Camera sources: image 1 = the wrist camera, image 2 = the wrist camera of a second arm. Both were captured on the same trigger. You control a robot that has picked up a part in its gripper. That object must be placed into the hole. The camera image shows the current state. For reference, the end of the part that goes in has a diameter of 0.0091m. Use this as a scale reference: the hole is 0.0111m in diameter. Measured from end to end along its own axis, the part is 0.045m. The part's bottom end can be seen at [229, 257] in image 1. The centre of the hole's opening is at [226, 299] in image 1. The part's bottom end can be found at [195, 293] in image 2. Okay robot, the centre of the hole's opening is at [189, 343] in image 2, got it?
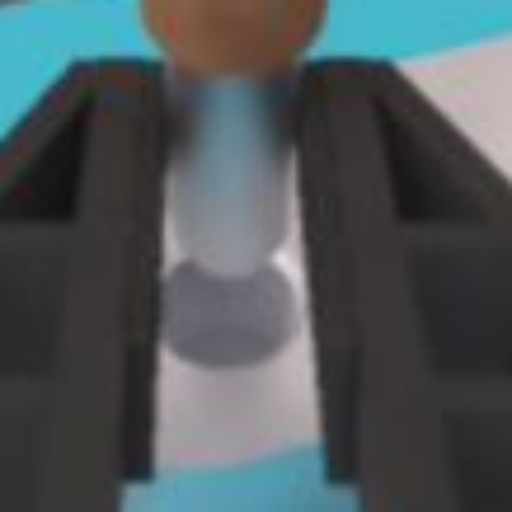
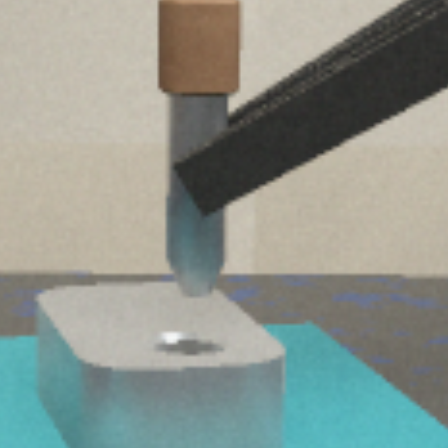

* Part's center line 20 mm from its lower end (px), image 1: [231, 104]
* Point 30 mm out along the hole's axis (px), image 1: [230, 74]
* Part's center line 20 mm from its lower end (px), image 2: [197, 163]
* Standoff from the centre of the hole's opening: 7.7 mm
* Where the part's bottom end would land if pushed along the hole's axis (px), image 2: [194, 343]
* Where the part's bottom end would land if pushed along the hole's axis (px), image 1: [228, 308]
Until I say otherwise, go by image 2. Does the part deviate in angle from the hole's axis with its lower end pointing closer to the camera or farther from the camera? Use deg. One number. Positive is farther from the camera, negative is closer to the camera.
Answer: 0
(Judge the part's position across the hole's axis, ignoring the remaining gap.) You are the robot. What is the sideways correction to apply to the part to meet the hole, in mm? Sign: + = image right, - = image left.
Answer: -0.9 mm
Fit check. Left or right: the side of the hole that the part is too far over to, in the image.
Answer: Right
